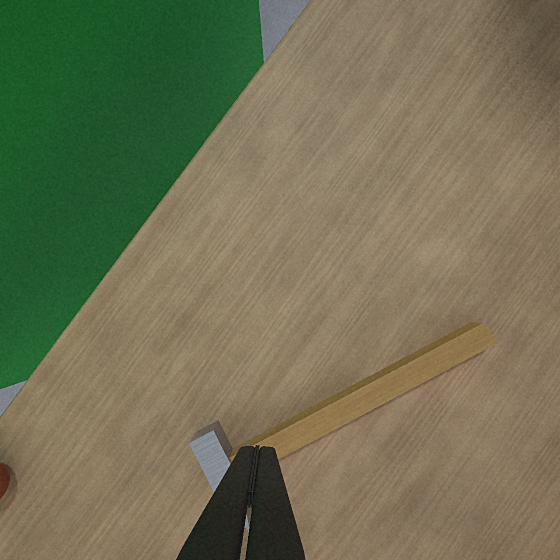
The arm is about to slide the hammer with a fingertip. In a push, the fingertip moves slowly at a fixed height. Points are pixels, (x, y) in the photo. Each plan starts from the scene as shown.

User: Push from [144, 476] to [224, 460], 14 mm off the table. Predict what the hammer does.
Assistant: It slides along with almost no turn.

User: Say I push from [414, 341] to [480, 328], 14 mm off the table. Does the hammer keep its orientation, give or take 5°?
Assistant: Yes

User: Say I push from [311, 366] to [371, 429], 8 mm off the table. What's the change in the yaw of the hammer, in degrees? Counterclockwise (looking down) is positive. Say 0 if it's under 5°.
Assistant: -19

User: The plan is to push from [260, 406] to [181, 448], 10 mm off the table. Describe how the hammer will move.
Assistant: It slides, and turns counterclockwise by about 35° (seen from above).

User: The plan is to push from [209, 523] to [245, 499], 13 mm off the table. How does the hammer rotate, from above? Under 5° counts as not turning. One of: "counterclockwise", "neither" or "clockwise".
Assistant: counterclockwise

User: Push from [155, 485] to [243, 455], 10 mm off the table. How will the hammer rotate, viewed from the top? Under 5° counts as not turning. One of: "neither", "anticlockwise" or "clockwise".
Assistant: neither

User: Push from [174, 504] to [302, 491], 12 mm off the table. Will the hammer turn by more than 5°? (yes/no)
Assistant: yes

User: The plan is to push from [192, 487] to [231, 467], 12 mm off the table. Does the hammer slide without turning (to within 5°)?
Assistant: Yes.
